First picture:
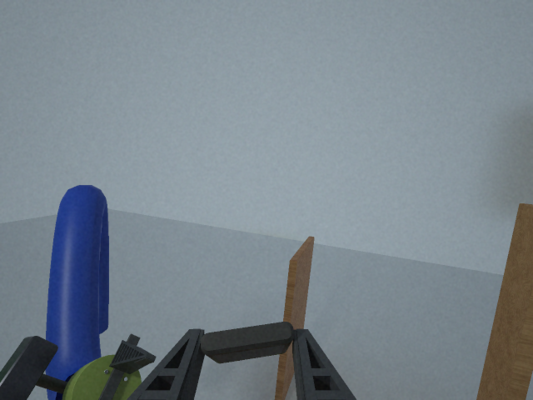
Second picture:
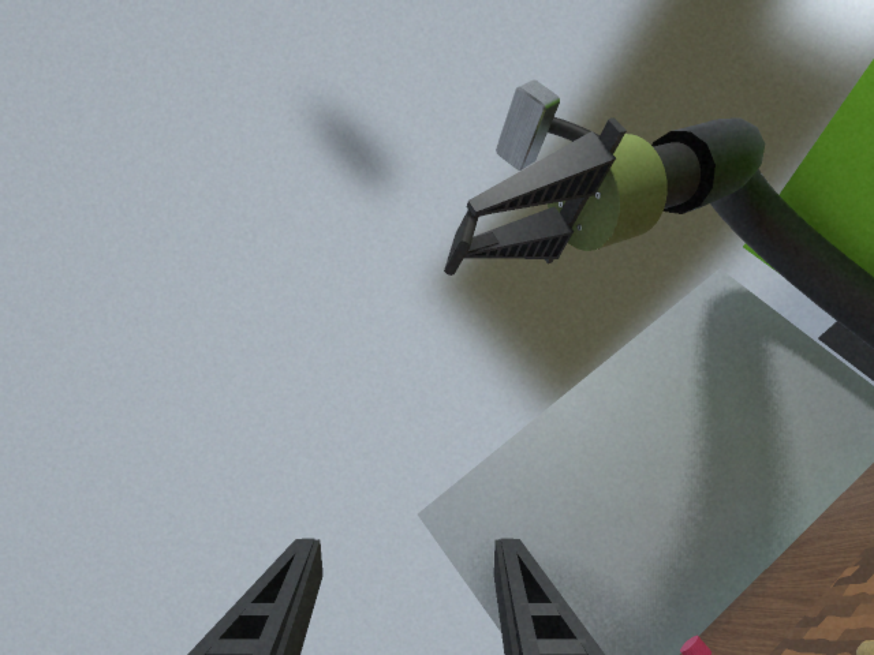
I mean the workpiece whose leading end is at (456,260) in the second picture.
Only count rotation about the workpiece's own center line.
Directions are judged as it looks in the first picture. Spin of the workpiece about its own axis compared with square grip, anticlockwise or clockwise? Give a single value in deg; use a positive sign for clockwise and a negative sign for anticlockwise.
-8
